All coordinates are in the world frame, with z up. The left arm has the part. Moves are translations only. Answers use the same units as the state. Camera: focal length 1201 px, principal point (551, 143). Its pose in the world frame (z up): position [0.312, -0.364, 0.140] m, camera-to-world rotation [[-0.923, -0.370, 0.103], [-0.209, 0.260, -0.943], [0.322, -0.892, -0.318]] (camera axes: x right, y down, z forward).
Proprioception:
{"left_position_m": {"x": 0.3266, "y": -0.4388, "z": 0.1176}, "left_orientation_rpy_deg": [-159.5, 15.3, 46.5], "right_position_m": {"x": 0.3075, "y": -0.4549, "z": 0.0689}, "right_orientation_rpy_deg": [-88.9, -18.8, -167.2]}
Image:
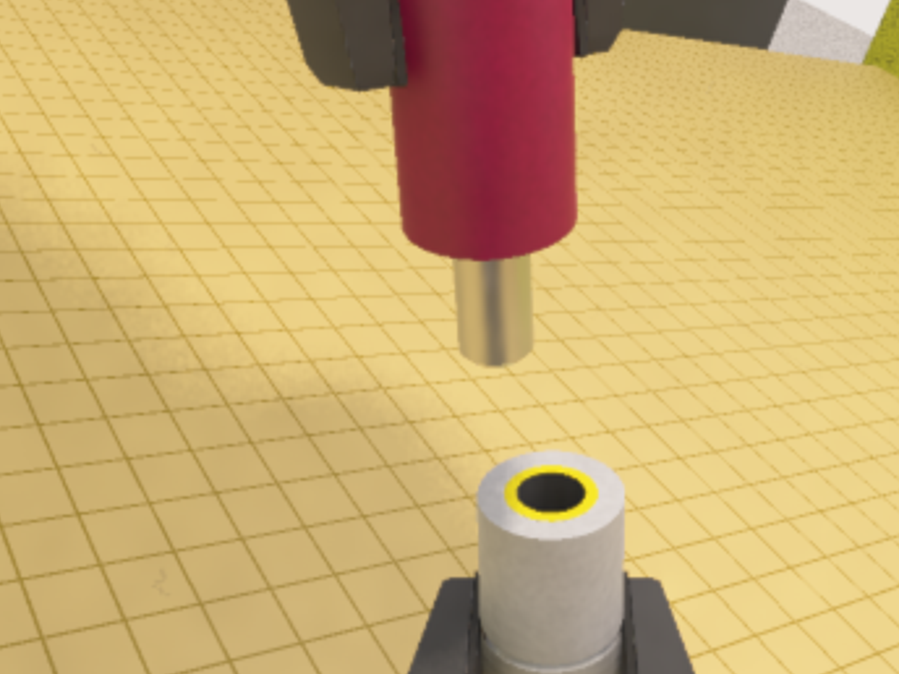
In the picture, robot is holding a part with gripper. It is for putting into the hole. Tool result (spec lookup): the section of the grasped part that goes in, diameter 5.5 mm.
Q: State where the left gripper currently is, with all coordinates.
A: {"x": 0.3266, "y": -0.4388, "z": 0.1176}
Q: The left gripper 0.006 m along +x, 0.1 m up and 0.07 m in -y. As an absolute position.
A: {"x": 0.3326, "y": -0.5088, "z": 0.2176}
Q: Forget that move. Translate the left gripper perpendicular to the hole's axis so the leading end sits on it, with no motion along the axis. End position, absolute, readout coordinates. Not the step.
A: {"x": 0.3245, "y": -0.4463, "z": 0.1188}
